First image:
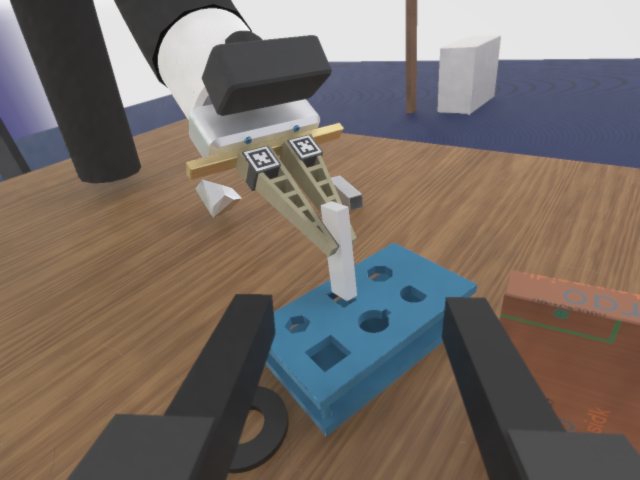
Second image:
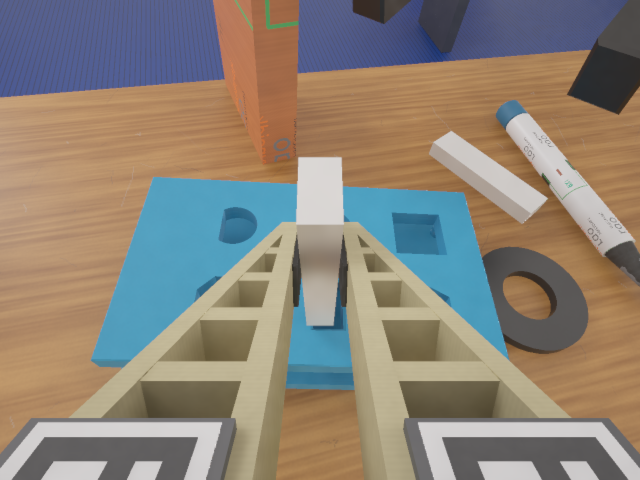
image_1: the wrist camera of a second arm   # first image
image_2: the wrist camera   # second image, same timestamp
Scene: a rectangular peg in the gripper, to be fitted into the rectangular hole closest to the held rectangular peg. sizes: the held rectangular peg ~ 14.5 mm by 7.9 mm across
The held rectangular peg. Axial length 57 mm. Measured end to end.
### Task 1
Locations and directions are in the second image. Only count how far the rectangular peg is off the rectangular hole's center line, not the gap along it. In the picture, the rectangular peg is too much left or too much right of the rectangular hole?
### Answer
Too much left
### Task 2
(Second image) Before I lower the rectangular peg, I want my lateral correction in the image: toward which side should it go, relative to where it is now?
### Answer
The right.
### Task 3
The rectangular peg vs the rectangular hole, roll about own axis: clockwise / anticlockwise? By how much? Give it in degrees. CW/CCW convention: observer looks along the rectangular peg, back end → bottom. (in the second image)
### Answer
1 deg anticlockwise
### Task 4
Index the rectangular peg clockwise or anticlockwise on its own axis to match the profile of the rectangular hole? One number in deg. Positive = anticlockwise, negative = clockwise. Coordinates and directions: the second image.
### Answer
-1
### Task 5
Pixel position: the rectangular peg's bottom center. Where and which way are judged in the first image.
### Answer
[344, 293]
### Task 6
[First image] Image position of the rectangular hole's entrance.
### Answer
[341, 297]
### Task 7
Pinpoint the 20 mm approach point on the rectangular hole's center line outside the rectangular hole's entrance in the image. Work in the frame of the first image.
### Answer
[337, 271]
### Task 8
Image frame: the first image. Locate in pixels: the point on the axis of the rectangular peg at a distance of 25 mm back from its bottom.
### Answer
[340, 257]
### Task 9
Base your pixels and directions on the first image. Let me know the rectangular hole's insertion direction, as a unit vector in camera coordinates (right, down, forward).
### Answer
[0.12, 0.83, 0.55]
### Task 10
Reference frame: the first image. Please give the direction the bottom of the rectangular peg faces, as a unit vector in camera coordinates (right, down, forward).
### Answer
[0.11, 0.88, 0.45]
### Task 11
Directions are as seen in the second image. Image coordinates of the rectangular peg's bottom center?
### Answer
[319, 302]
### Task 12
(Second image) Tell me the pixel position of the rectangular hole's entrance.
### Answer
[328, 303]
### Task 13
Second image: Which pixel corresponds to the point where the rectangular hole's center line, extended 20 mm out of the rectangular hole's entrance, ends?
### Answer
[334, 272]
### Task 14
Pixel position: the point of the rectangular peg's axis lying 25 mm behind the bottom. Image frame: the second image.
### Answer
[319, 267]
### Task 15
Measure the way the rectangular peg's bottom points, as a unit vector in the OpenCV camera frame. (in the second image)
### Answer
[0.00, 0.49, 0.87]
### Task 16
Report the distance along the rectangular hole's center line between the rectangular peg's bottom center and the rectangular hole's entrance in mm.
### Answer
1.2 mm
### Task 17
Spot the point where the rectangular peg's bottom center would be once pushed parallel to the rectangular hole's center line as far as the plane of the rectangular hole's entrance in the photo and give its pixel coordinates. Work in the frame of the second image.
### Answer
[319, 303]
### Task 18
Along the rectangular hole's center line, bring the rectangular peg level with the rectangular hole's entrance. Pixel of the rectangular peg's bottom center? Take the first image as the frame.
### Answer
[344, 295]
